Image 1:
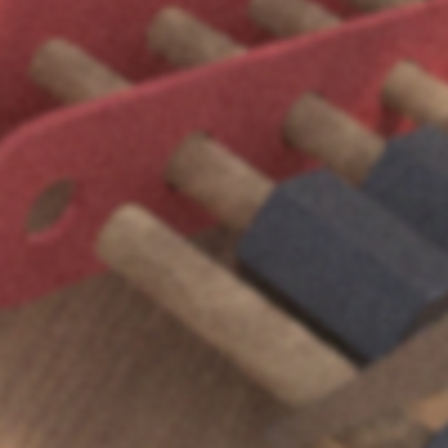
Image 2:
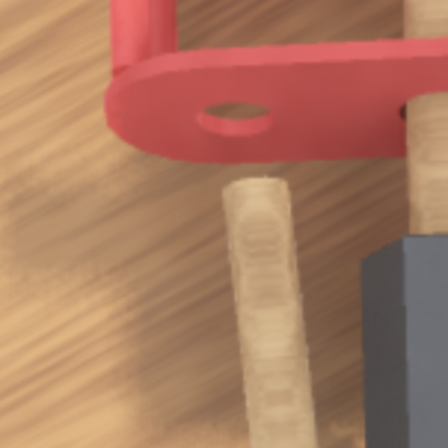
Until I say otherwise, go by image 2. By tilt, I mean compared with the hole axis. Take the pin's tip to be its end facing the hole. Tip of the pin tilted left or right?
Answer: Left
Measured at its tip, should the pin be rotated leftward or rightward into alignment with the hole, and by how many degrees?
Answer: Rightward, 5°
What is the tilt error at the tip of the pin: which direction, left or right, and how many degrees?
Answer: Left, 5°
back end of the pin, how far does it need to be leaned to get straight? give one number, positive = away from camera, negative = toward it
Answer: -2°
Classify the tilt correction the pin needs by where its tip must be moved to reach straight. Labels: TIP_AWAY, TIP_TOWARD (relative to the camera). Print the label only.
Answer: TIP_AWAY
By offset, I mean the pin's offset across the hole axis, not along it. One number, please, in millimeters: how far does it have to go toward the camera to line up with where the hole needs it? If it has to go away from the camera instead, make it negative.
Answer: -2 mm
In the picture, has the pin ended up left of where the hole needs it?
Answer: No
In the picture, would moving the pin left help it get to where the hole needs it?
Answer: Yes
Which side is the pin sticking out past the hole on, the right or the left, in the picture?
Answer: right
